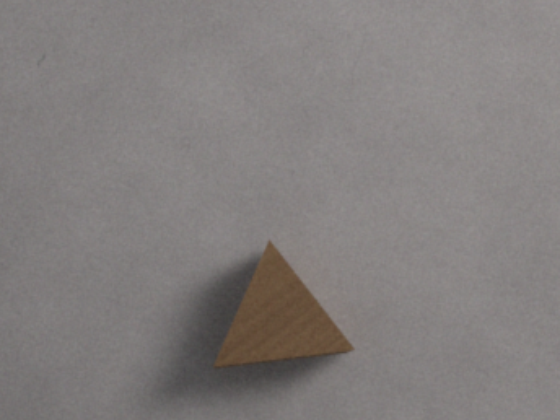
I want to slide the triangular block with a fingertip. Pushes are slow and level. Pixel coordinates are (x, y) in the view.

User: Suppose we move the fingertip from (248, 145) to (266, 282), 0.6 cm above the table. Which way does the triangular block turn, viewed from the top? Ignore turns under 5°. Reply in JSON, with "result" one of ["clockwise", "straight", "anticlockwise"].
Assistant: {"result": "straight"}
